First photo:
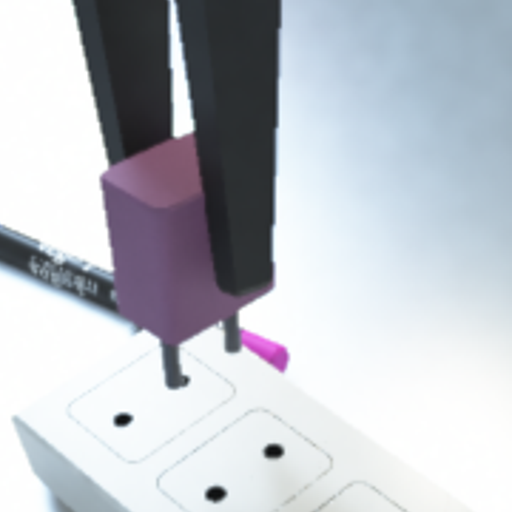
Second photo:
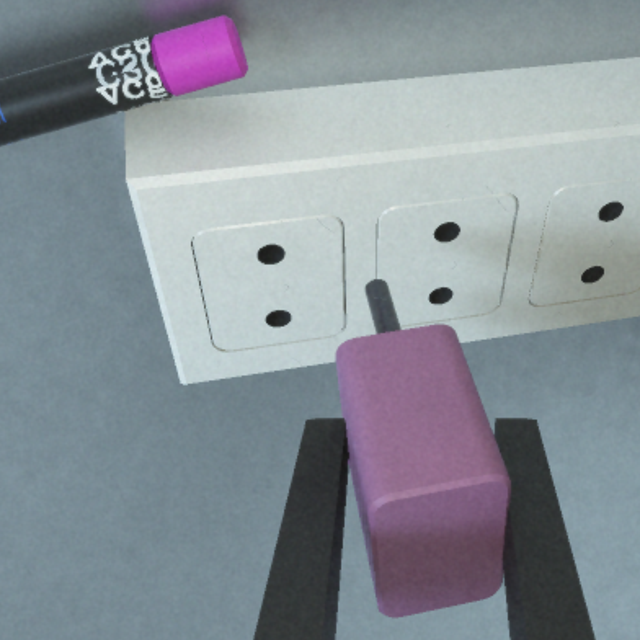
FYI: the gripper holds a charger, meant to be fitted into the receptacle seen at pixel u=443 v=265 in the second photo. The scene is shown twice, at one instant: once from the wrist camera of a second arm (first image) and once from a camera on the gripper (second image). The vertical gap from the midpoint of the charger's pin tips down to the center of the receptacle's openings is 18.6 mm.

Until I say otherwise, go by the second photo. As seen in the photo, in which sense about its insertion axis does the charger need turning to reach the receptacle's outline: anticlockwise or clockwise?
clockwise
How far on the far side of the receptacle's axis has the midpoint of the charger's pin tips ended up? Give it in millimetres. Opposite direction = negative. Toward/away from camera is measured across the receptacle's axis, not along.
-9.9
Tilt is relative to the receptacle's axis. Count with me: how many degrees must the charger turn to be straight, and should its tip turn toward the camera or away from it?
6 degrees, toward the camera.
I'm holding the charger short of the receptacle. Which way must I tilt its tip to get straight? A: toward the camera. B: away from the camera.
A
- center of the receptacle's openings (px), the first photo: (245,472)
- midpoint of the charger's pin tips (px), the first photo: (204,367)
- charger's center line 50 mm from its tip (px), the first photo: (187,168)
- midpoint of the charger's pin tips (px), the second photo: (378,324)
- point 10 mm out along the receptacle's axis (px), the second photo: (455,299)
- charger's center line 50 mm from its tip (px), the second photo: (440,549)
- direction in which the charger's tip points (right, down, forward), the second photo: [-0.21, -0.67, 0.71]
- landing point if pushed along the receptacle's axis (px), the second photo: (360,256)
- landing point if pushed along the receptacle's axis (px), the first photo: (214,423)
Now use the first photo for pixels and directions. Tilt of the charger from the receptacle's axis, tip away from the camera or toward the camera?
toward
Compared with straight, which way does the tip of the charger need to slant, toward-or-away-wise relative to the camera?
Away from the camera
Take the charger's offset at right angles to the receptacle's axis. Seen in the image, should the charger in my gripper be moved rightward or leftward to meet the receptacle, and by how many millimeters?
Rightward, 5.4 mm
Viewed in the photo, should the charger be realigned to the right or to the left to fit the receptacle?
Right
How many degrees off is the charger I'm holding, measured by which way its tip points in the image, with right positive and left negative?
-5°
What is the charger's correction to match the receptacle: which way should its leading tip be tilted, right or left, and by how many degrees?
Right, 5 degrees
